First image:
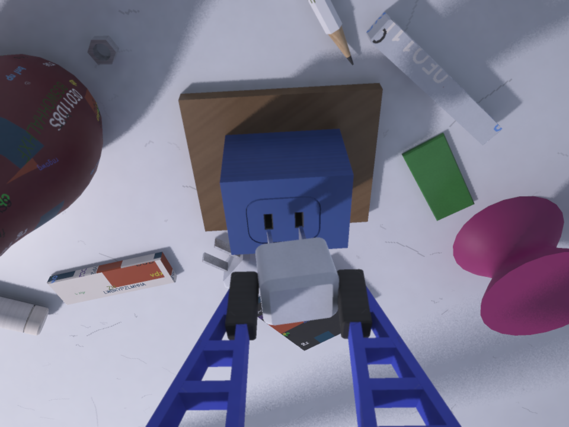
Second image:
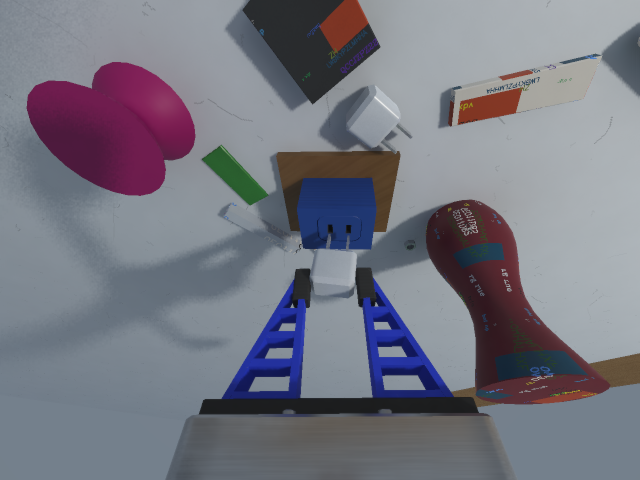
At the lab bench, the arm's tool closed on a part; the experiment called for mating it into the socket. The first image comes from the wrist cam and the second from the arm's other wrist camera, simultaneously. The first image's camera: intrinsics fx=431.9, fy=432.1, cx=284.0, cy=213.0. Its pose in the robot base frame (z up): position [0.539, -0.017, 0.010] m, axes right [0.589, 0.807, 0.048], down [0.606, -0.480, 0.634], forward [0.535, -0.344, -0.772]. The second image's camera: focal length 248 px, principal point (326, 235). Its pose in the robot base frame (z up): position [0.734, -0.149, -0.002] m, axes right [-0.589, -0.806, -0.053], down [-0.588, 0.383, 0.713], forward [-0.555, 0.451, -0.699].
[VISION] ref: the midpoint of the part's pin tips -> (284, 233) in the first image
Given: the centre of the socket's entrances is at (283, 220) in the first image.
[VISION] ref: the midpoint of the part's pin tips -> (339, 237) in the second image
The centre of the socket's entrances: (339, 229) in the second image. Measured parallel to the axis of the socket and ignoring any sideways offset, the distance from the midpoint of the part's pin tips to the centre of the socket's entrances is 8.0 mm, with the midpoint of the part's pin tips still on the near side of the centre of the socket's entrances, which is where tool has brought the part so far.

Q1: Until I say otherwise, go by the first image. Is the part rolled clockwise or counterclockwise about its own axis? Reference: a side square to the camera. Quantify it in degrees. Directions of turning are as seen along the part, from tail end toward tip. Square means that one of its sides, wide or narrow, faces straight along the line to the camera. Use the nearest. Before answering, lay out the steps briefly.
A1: Across its tip, its midline runs from (267, 236) to (302, 231)
Square to the camera, that would run from (267, 238) to (302, 229)
So it's rolled about 8° clockwise
So: 8° clockwise
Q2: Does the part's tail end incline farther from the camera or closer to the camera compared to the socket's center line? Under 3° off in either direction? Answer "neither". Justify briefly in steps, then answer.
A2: Tip at (284, 233)
30 mm back along its center line: (297, 285)
If it were straight, that would be at (289, 292)
The difference has a component of 5.3 px closer to the camera
At about 1.92 px/mm, that's 5.3 / 1.92 = 2.8 mm
Its tail end leans asin(2.8 / 30) = 5° that way, so its tip points farther from the camera
So: closer
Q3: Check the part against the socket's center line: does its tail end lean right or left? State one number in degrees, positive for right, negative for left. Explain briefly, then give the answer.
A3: Tip at (284, 233)
30 mm back along its center line: (297, 285)
If it were straight, that would be at (289, 292)
The difference has a component of 8.5 px right
At about 2.9 px/mm, that's 8.5 / 2.9 = 2.9 mm
Its tail end leans asin(2.9 / 30) = 6° that way, so its tip points left
So: +6
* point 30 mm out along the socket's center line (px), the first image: (287, 274)
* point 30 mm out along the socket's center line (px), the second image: (338, 263)
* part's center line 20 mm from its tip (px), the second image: (335, 262)
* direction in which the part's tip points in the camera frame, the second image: [0.14, -0.77, 0.62]
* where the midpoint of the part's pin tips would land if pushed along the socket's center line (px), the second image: (339, 229)
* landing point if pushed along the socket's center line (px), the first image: (283, 220)
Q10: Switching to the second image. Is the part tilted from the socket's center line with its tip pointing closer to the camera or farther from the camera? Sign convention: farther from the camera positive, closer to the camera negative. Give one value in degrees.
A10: -6
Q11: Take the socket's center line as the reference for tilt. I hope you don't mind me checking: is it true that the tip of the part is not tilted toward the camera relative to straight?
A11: No
